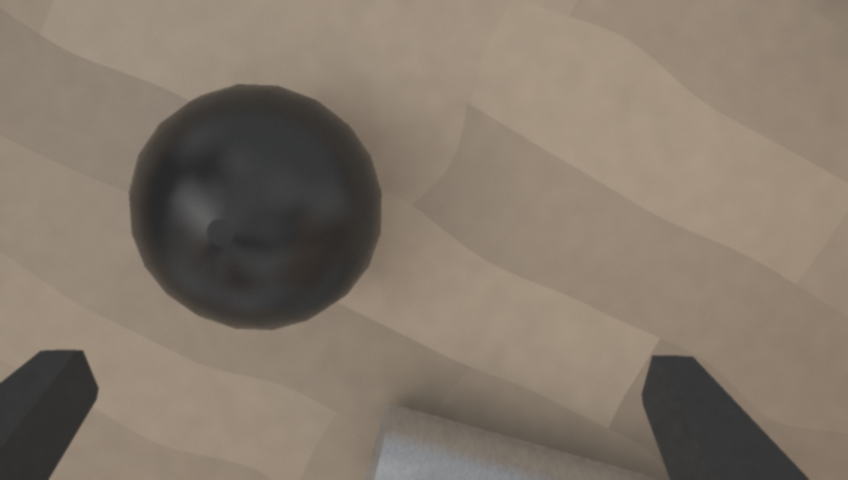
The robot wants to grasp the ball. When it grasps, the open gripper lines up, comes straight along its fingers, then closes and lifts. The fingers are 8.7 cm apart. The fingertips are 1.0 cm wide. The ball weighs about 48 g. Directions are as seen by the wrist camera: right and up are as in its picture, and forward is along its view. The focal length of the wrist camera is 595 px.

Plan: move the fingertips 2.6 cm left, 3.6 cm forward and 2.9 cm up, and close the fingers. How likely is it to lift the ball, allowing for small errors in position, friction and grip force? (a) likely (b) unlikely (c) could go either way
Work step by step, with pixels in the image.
Open fingertips: [61, 201] and [461, 204]
Their height above the table: 3.0 cm
Way in: clear.
The fingers overlap it by 2.4 cm from their tips.
Width at the pads: 5.2 cm
Once gripped, the pads press on it about 10° from head-on.
Weight: about 48 g
Center of mass: [262, 208]
The pads can hold that.
Answer: a
